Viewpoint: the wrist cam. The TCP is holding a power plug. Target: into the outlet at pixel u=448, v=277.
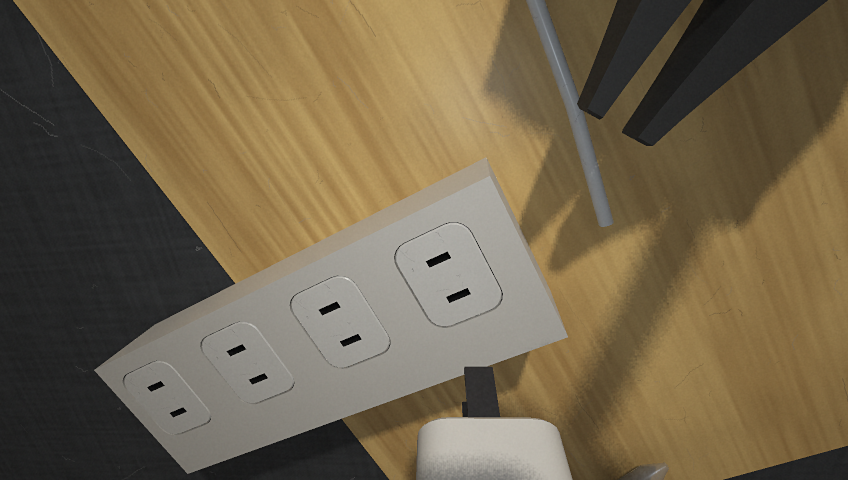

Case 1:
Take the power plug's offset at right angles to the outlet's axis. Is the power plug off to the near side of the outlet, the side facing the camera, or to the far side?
far
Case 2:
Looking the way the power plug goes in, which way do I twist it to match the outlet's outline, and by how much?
Counterclockwise, 28°
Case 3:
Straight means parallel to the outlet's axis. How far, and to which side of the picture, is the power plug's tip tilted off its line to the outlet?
5° to the left
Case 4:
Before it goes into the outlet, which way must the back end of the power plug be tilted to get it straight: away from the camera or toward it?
The back end must be tilted 12° toward the camera.
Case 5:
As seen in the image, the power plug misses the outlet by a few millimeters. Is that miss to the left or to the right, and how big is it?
To the right, 8 mm
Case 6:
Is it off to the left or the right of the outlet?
right
